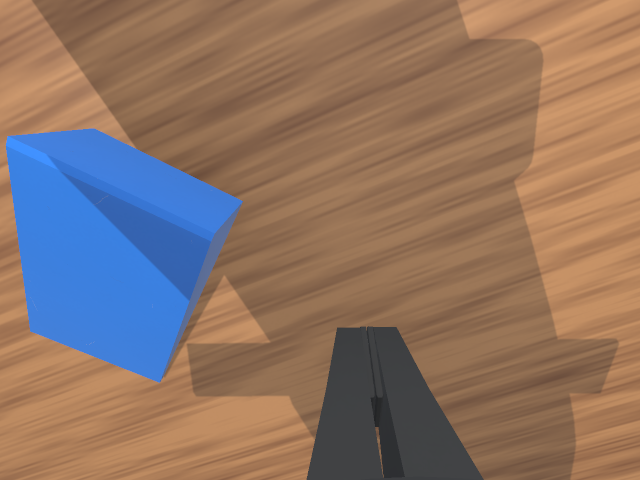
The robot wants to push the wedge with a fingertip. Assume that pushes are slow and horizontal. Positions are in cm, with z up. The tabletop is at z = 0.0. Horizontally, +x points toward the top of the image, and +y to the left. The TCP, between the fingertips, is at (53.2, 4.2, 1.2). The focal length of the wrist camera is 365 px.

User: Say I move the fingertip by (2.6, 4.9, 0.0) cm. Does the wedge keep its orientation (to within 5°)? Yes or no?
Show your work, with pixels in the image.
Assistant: The push goes from (365, 341) to (181, 254).
In the image, it goes mostly left.
The center of mass is at (125, 254). Projected to the push's height, it's at (121, 258).
The push's line passes above the center of mass.
Pushing left, above the center of mass, turns it counterclockwise.
Answer: No
